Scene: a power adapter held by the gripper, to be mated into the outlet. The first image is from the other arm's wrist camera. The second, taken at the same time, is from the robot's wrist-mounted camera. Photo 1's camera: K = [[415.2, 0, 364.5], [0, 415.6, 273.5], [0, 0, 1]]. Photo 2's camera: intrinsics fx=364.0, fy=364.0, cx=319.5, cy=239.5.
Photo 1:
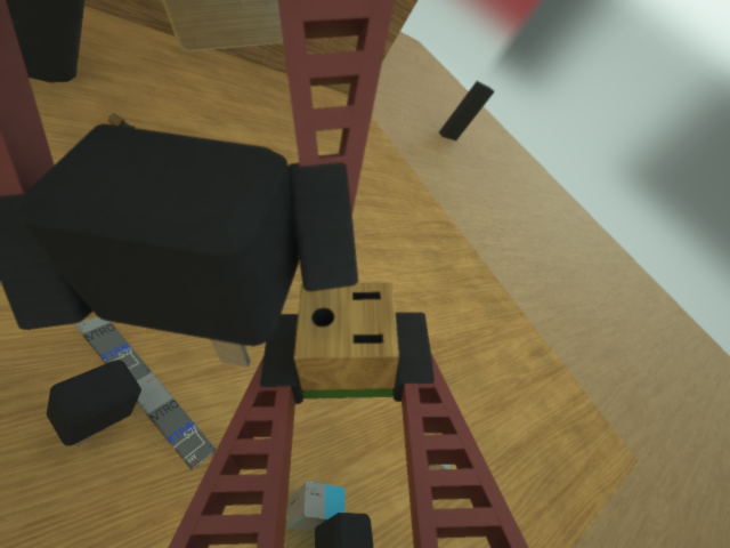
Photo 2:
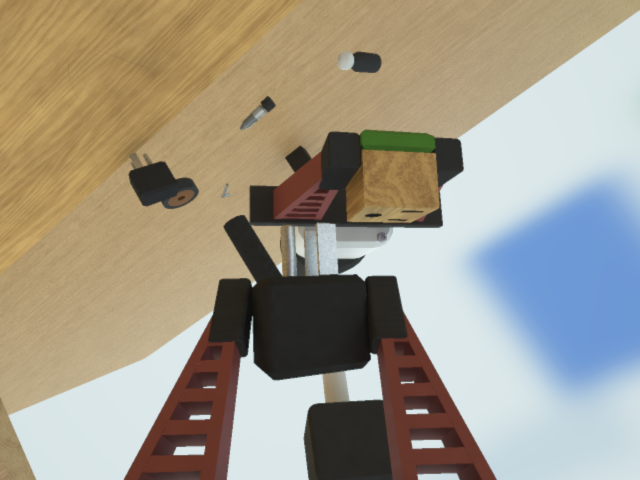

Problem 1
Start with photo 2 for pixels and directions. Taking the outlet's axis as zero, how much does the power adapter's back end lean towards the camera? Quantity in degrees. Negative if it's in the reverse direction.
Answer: -1

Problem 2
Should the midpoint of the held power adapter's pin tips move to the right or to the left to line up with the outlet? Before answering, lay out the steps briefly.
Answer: Leading end at [304, 226], outlet at [390, 215]
Gap along the axis ≈ 2.8 mm
Pushed straight in, it lands at [304, 218]
Its miss has a component of 85.9 px to the left
Scale that way ≈ 2.97 px/mm
Offset = 85.9 / 2.97 = 28.9 mm
Answer: Right

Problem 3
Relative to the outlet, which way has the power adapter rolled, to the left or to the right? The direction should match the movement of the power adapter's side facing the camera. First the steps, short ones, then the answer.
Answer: Across its leading end, its midline runs from [280, 226] to [326, 226]
Matched to the outlet, that would run from [280, 227] to [328, 225]
So it's rolled about 11° to the right
Answer: Right
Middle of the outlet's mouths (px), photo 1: [346, 316]
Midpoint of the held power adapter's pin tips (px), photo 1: [224, 334]
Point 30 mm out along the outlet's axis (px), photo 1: [343, 231]
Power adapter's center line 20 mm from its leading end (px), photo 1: [202, 281]
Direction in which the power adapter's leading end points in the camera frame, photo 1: [-0.05, 0.63, 0.78]
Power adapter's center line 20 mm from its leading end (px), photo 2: [307, 286]
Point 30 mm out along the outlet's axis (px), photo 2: [394, 306]
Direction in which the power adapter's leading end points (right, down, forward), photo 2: [-0.05, -0.99, 0.14]
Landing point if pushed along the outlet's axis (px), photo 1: [227, 340]
